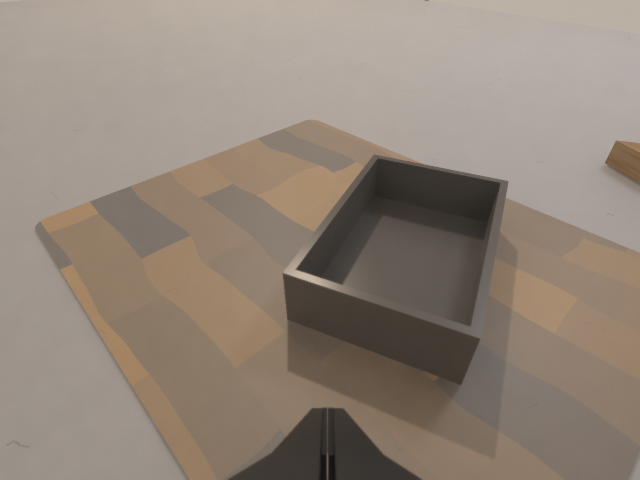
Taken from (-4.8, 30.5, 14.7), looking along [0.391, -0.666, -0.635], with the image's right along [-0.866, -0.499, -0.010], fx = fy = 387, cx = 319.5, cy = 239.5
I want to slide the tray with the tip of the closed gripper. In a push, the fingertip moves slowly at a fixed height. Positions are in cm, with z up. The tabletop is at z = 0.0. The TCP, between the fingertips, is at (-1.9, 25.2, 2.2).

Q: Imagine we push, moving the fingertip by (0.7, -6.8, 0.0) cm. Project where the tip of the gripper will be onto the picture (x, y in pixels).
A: (388, 281)

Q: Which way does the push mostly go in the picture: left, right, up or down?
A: up

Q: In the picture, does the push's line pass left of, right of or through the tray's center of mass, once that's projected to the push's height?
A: Through it

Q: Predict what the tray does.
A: It slides along with almost no turn.

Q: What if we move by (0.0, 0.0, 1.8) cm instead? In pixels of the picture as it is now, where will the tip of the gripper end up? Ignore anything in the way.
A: (327, 390)

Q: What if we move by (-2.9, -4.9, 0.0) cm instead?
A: (455, 344)

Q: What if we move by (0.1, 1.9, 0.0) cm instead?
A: (294, 474)

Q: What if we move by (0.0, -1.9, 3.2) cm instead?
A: (357, 316)
